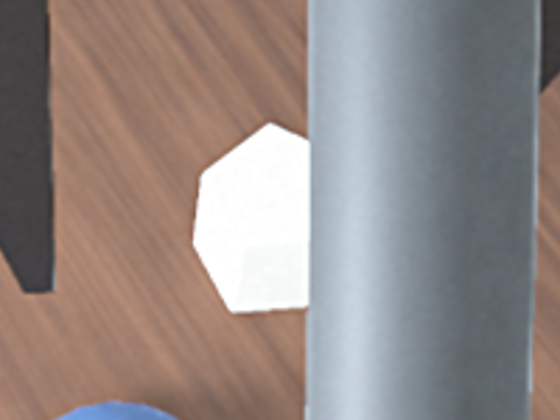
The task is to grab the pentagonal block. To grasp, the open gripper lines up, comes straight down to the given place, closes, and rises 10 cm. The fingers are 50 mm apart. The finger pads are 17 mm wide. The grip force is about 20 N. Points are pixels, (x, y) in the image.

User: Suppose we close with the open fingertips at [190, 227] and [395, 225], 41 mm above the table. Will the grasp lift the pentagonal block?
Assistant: No
